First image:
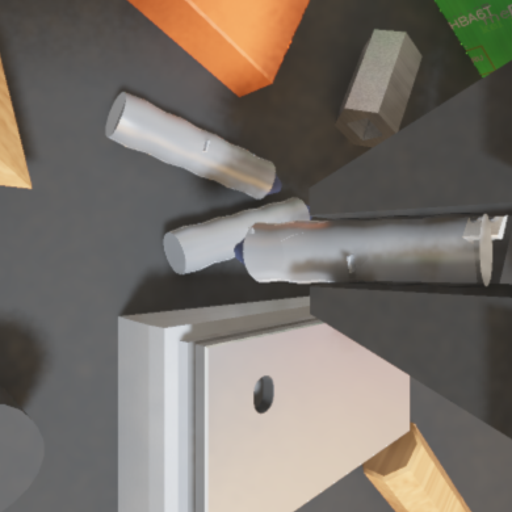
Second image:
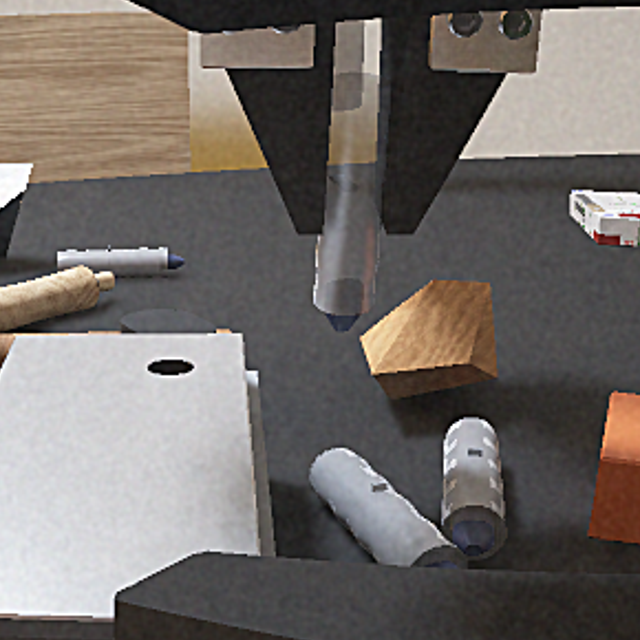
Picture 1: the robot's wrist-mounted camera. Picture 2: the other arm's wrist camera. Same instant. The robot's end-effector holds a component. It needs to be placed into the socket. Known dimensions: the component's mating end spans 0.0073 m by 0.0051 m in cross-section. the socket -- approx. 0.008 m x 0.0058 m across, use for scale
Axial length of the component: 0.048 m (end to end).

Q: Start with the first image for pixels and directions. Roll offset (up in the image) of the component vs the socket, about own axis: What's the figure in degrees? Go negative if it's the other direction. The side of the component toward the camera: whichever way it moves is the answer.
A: -20
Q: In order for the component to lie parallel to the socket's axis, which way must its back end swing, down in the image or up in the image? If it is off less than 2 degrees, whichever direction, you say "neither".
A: down
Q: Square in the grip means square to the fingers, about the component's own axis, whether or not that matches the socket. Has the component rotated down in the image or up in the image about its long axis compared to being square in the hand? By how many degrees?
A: down, 20 degrees
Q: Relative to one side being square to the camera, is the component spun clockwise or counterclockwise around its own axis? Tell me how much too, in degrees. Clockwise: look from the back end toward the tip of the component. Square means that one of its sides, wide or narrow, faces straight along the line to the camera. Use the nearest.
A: counterclockwise, 20 degrees
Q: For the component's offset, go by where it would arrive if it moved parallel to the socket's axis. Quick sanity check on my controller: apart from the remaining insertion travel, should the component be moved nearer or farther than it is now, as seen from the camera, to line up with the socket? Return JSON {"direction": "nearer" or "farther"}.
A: {"direction": "farther"}
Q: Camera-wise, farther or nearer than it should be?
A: Nearer
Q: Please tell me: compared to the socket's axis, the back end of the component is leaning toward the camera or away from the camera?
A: away
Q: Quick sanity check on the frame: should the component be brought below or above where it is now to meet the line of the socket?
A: Below
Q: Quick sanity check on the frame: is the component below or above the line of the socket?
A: Above
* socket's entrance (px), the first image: [264, 394]
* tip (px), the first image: [238, 252]
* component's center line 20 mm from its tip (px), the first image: [324, 251]
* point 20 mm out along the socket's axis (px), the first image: [335, 415]
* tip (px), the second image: [341, 328]
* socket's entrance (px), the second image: [170, 367]
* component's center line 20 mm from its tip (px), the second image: [349, 232]
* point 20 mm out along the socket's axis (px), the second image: [167, 260]
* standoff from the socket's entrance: 2.9 mm
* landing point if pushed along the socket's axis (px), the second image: [341, 342]
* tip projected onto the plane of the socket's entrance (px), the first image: [228, 251]
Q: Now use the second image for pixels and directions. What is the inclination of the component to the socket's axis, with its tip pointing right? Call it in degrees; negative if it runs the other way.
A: -1
